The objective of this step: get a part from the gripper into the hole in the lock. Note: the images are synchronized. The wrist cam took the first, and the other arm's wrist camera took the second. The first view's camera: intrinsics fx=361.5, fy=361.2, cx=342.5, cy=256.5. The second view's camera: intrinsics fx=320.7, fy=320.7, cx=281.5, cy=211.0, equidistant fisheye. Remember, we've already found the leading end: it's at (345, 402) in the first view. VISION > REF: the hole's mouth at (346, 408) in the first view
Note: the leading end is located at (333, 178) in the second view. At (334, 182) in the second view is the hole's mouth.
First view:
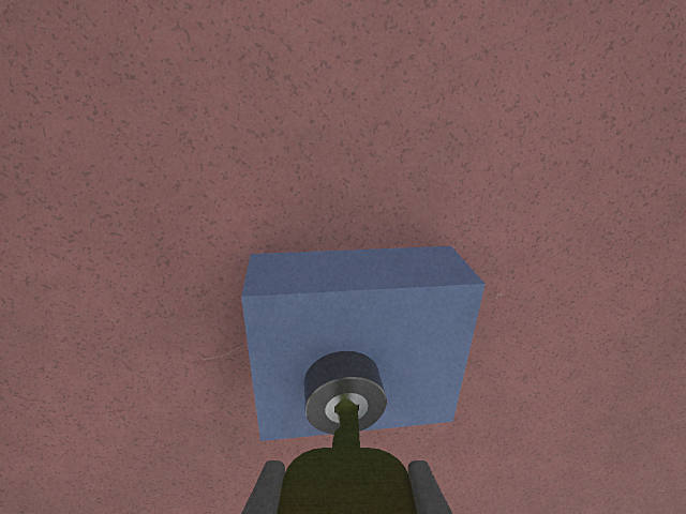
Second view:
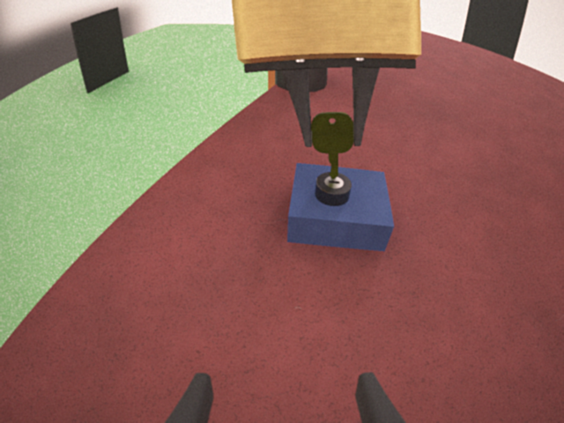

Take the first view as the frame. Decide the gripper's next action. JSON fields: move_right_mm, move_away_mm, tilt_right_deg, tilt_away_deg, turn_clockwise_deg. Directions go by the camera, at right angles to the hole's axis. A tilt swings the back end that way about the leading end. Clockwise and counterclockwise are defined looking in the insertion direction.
{"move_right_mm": 0.0, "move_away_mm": 3.3, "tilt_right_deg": 6, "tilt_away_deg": 14, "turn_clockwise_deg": 0}

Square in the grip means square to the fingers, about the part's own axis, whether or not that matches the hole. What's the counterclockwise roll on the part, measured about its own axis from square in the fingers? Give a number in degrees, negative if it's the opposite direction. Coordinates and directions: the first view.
0.0
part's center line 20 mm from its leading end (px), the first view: (346, 455)
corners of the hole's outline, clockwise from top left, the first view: (334, 406), (359, 404), (359, 410), (334, 412)
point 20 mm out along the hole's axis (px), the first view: (357, 474)
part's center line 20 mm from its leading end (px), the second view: (333, 151)
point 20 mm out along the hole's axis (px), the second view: (337, 157)
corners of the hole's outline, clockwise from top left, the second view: (328, 180), (339, 181), (339, 183), (328, 182)
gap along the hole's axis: 0.5 mm
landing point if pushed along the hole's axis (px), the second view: (333, 179)
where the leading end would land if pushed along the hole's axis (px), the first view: (345, 400)
